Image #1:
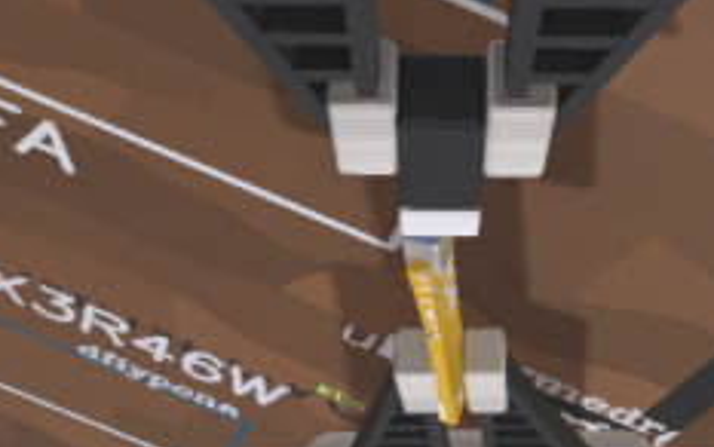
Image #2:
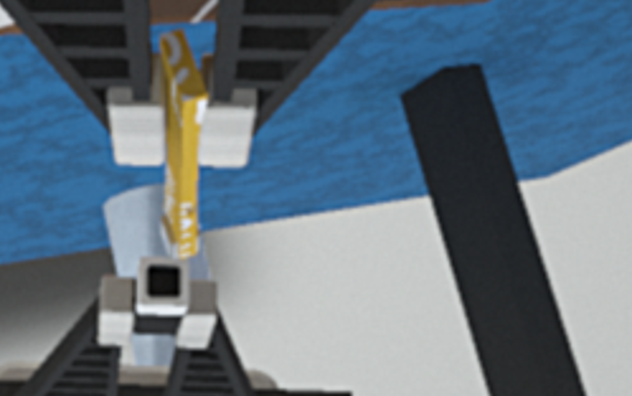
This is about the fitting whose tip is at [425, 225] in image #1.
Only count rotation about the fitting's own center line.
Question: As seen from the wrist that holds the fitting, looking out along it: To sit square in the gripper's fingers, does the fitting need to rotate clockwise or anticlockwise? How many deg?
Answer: Clockwise, 19°

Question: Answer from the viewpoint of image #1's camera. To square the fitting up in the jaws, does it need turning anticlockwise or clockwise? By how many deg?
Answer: Anticlockwise, 19°
